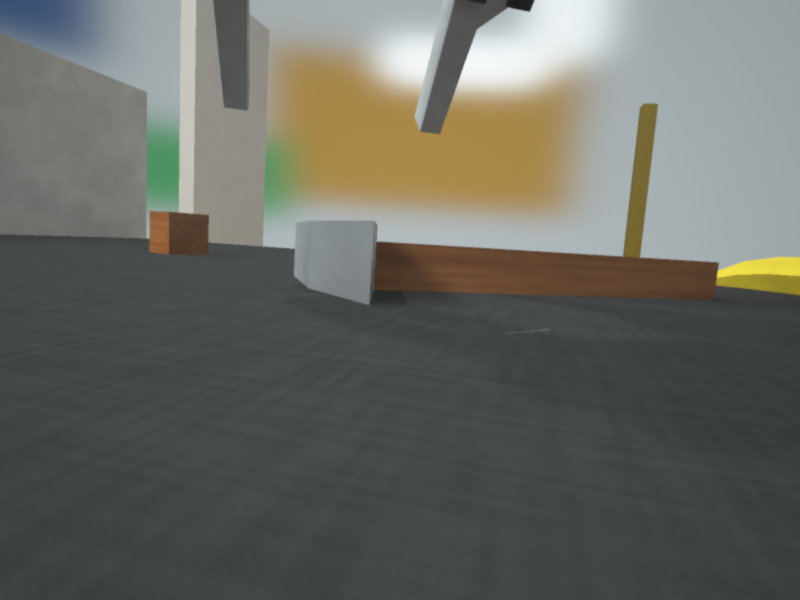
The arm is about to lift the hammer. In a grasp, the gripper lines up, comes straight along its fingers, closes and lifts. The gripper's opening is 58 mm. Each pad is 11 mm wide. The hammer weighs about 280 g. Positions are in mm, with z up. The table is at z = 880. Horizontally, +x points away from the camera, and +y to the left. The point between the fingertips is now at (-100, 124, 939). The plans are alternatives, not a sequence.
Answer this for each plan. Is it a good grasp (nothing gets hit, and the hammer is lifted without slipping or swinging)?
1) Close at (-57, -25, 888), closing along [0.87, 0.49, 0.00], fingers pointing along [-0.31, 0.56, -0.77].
No.
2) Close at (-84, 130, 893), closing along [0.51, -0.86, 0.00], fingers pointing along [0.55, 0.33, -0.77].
Yes.
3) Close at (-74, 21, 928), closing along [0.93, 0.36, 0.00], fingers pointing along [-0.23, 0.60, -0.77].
No.
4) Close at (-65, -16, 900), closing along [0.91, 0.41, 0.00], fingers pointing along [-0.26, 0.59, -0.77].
No.
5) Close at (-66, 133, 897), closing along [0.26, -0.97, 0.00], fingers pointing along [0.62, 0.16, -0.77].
Yes.
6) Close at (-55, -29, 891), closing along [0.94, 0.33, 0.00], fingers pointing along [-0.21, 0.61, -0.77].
No.
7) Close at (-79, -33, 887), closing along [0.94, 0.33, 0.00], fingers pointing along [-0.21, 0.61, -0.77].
No.
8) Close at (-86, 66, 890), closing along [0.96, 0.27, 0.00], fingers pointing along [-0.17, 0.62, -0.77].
Yes.
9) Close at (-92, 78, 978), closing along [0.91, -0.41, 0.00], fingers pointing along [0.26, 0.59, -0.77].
No.
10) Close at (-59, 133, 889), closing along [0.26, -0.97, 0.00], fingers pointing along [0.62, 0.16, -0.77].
Yes.
